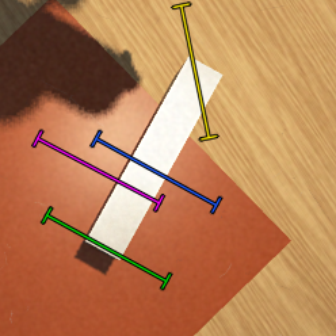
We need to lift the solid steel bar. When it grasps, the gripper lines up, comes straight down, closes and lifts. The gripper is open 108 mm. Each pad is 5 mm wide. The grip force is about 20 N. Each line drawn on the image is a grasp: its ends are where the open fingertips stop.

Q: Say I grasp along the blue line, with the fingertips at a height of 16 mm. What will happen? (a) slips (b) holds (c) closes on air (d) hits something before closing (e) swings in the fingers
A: b
